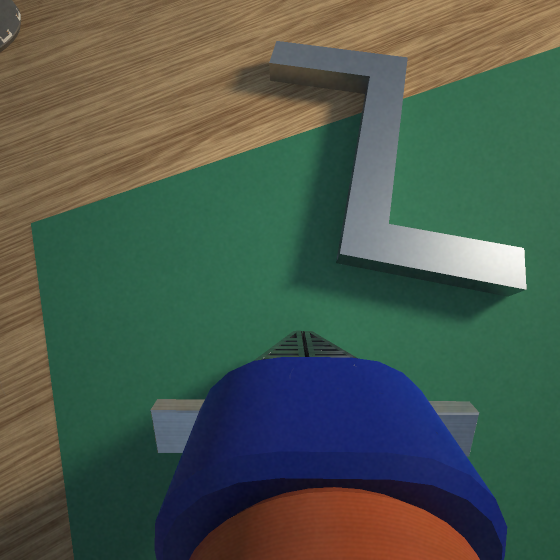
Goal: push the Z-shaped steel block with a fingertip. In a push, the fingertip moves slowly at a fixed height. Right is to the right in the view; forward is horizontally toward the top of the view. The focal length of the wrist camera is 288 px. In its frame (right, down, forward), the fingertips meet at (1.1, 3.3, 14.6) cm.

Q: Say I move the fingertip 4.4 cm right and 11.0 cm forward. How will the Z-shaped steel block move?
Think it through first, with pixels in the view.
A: The push goes from (302, 344) to (367, 166).
In the view, it goes mostly up.
The center of mass is at (375, 150).
The push's line passes through the center of mass.
Pushing up, through the center of mass, slides it with almost no turn.
Answer: It slides along with almost no turn.
